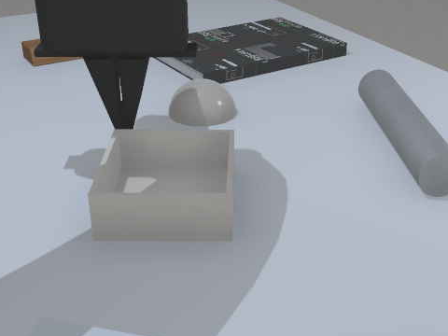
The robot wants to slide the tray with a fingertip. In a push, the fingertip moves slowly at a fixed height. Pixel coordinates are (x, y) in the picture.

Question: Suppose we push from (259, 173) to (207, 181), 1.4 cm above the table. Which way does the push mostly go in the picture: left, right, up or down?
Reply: left

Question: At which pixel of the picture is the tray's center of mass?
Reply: (169, 187)

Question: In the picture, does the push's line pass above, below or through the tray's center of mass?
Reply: Through it

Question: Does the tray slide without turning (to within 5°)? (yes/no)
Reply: yes
